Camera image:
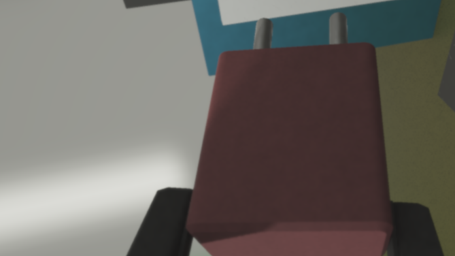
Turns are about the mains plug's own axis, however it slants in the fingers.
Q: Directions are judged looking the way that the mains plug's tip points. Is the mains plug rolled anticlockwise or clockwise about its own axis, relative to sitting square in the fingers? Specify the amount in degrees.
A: Anticlockwise, 8°
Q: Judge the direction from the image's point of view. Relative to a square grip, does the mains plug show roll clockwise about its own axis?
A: No
